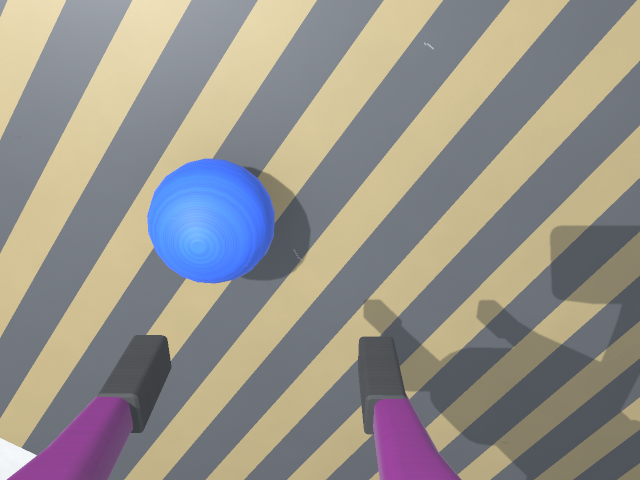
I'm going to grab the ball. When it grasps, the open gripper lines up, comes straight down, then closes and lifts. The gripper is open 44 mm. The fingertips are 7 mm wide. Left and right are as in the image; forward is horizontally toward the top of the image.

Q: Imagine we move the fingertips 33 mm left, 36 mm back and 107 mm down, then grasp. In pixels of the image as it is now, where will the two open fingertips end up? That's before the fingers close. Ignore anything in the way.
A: (174, 273) and (269, 274)

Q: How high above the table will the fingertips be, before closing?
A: 27 mm

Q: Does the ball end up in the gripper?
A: No.

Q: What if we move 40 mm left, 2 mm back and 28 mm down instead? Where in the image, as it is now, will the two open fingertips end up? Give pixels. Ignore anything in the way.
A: (61, 296) and (213, 297)

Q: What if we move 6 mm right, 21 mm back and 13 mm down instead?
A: (213, 385) and (373, 386)

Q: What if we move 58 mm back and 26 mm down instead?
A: (214, 449) and (347, 450)

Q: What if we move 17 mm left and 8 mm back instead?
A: (103, 378) and (285, 379)
